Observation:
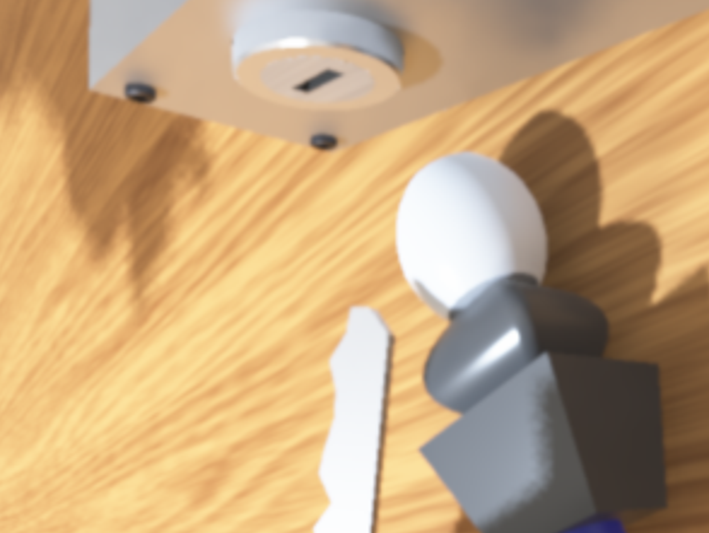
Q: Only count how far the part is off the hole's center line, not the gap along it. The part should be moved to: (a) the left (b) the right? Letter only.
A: a
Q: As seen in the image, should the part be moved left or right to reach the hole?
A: Left
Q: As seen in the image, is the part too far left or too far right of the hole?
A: Too far right
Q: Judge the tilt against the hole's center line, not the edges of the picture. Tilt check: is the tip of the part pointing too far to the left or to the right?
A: right
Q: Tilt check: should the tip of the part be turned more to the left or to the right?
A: left
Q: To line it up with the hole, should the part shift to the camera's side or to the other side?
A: the other side
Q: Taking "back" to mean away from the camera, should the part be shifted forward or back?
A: back
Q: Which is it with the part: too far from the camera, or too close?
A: Too close to the camera, 5 mm.
